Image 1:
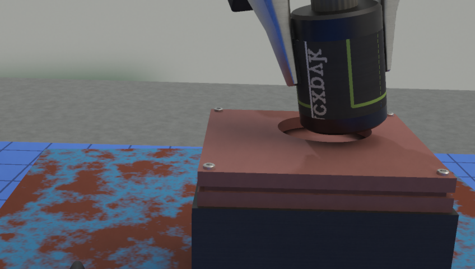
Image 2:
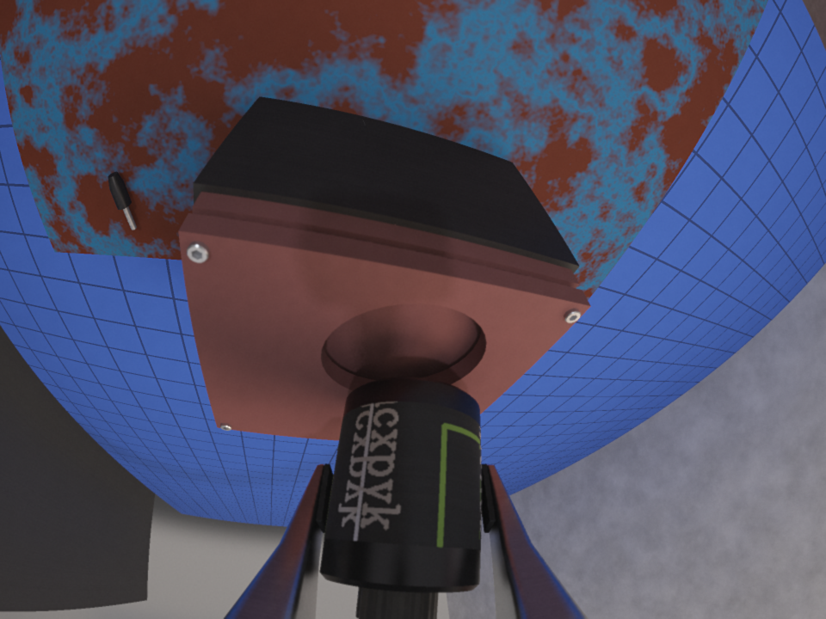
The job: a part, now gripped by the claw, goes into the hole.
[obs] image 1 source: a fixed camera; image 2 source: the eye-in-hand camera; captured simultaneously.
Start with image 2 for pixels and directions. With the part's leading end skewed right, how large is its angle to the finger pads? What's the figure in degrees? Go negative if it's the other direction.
+4

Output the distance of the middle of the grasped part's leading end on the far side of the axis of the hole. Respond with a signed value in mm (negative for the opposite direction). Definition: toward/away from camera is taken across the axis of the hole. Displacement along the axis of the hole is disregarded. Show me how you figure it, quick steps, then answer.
Image 2: leading end at (412, 407), hole at (404, 359)
Image 1: leading end at (343, 120), hole at (324, 128)
Let g be the gap along the axis, d the offset away from image 2's camera, and s the offset to the right in image 2
s ≈ 0.9 mm
In image 2 it looks 19.2 mm out along the axis: 0.84 g + 0.54 d = 19.2
In image 1 it looks 5.3 mm out along the axis: 0.96 g - 0.23 d + 0.14 s = 5.3
Solving: g = 10.1 mm, d = 19.8 mm
So: +19.8

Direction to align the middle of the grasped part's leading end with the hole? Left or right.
Left
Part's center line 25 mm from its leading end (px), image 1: (340, 80)
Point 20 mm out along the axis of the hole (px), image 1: (326, 97)
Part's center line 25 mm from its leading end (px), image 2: (408, 468)
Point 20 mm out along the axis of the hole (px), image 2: (410, 409)
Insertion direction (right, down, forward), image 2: [-0.10, -0.76, 0.65]
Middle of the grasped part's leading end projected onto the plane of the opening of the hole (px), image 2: (410, 384)
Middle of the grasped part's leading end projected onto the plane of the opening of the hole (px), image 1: (342, 136)
